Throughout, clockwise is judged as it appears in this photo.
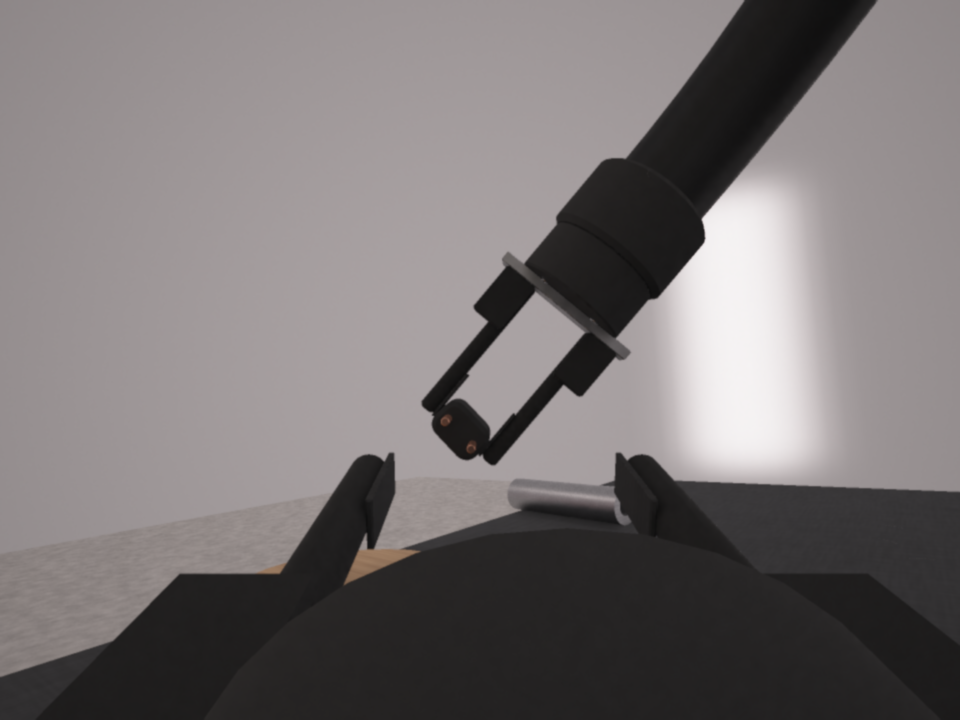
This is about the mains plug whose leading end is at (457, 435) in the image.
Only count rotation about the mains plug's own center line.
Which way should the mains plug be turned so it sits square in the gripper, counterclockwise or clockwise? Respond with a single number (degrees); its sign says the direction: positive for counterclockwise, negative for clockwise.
6
